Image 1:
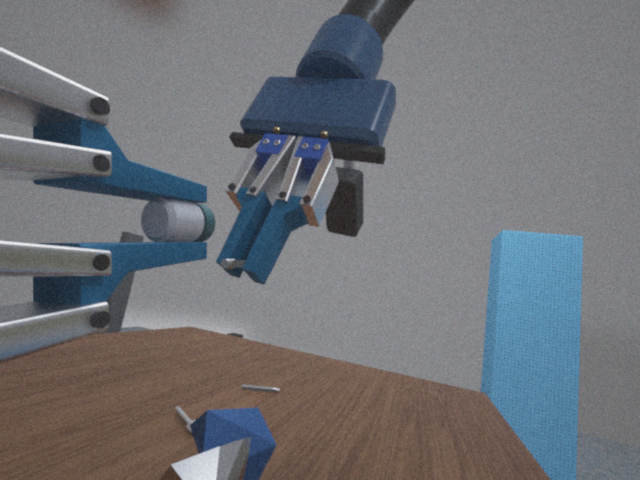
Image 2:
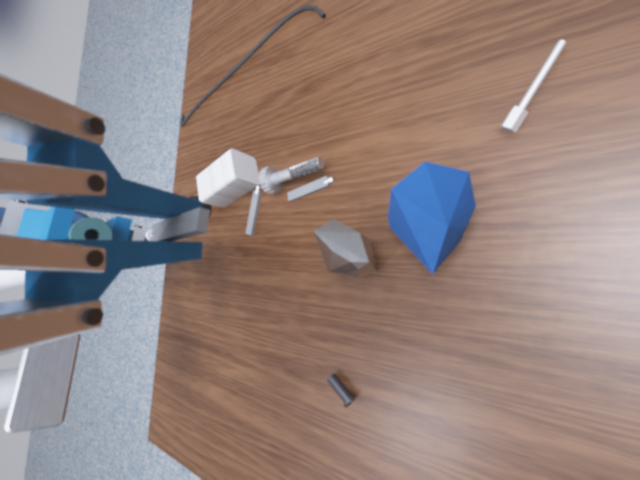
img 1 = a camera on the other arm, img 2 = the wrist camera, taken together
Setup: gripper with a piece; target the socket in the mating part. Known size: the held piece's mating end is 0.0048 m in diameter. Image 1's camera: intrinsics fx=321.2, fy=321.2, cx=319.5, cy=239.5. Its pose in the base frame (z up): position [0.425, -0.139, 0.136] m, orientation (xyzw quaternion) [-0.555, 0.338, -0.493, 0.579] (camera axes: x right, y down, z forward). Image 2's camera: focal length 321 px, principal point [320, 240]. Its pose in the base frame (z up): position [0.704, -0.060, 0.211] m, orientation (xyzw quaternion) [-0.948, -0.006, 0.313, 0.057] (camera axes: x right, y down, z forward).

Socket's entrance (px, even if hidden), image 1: [199, 223]
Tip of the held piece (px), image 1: [224, 263]
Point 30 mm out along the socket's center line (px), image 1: [239, 226]
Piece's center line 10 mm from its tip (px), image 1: [234, 263]
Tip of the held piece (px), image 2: [151, 235]
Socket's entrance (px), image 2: [92, 235]
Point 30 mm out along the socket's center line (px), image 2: [103, 230]
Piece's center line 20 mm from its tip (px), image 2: [169, 230]
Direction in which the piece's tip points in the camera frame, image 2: [-0.72, 0.10, 0.68]
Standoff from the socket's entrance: 21 mm
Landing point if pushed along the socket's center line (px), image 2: [139, 238]
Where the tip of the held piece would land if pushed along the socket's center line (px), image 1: [194, 267]
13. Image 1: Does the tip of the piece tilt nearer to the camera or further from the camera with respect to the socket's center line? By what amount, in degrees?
4 degrees nearer
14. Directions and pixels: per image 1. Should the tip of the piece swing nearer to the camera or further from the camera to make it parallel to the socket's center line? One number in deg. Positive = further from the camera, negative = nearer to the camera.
4
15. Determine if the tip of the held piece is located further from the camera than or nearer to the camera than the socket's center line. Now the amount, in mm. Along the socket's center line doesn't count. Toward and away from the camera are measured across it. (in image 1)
3 mm further
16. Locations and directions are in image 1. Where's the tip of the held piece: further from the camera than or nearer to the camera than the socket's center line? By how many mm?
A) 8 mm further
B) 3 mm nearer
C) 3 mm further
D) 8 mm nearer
C
